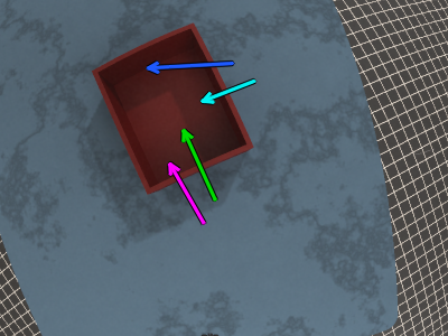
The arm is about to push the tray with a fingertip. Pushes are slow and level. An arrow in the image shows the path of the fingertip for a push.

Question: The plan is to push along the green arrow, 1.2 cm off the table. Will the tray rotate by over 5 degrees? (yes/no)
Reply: no
